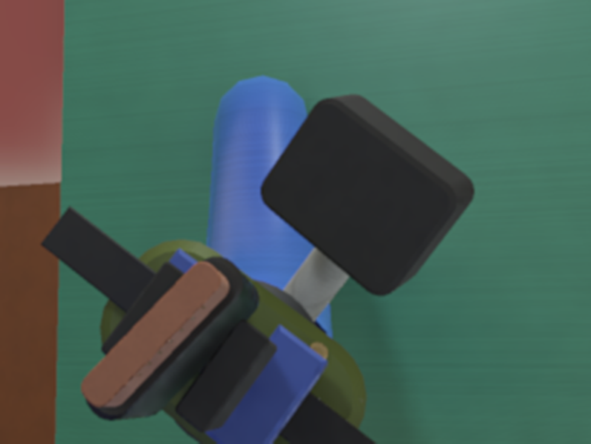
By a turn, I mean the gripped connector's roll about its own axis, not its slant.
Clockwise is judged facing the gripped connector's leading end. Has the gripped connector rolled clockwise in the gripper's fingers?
Yes
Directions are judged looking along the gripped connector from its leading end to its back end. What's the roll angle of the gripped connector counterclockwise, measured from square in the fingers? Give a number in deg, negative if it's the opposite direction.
-8
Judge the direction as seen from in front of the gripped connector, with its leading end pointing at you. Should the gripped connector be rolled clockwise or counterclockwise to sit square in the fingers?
Counterclockwise
